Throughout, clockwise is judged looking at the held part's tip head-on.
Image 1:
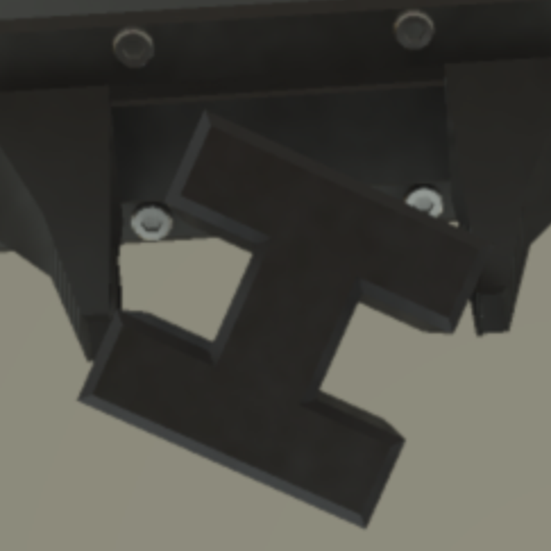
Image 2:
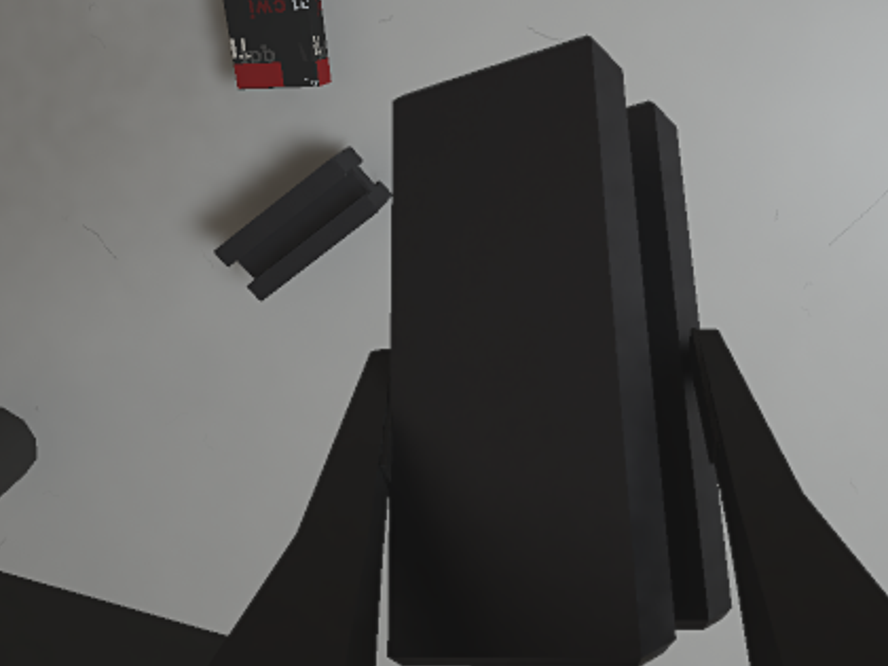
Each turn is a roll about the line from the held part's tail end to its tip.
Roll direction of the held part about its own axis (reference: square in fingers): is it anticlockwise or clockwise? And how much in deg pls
clockwise, 28.5°
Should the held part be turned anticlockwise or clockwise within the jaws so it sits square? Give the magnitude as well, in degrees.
anticlockwise, 28.5°
